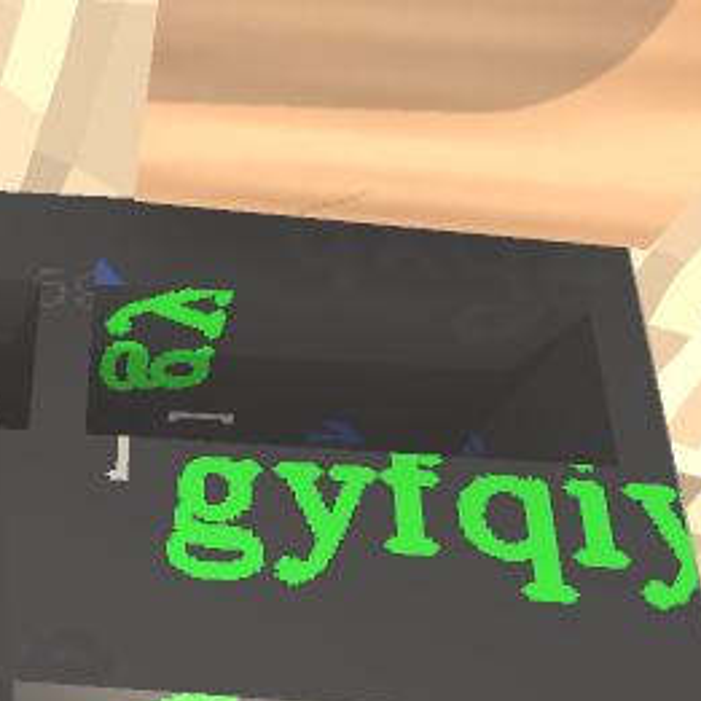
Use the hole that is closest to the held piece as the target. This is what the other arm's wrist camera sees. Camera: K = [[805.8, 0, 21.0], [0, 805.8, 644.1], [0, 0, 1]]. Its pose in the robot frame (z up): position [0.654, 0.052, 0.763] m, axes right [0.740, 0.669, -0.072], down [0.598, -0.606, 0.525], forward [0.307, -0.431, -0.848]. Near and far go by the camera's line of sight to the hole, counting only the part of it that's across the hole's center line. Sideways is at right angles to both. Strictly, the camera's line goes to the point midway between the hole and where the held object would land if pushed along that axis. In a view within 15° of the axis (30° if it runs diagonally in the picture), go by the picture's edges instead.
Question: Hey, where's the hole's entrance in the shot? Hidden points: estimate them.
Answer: (344, 371)

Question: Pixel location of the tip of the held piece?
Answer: (383, 168)

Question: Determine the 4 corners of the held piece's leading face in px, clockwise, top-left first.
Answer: (149, 94), (627, 134), (645, 252), (133, 203)

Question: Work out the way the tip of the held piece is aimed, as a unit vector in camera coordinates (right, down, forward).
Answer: [0.02, 0.35, 0.94]

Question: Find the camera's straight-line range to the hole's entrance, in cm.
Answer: 6.0 cm

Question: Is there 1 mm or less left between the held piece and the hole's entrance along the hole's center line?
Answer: No

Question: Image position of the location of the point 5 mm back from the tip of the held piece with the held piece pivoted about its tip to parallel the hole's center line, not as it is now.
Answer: (418, 94)

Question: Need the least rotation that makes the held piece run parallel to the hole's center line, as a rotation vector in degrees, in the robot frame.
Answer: [1, 1, -1]

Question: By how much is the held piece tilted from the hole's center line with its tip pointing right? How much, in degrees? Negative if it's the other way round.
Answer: 1

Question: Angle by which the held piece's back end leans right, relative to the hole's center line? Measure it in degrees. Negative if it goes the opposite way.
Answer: -1

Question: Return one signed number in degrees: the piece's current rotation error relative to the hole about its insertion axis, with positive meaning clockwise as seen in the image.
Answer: 4

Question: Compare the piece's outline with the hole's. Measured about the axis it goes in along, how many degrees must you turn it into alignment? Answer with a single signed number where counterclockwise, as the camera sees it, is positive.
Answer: +4 degrees

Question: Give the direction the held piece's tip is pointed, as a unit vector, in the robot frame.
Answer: [0.51, -0.60, -0.61]

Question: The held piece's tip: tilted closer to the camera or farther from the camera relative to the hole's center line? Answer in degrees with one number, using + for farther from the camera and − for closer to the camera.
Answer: -1

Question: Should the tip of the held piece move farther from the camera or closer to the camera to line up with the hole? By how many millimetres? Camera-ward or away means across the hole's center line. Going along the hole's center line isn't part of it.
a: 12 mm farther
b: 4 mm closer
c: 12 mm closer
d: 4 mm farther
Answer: c

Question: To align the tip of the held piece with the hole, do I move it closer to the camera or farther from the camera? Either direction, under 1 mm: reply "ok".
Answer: Closer

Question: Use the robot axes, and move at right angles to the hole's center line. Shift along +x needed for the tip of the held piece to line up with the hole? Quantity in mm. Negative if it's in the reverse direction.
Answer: 4

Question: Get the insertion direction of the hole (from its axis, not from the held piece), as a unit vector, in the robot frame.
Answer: [0.49, -0.60, -0.63]
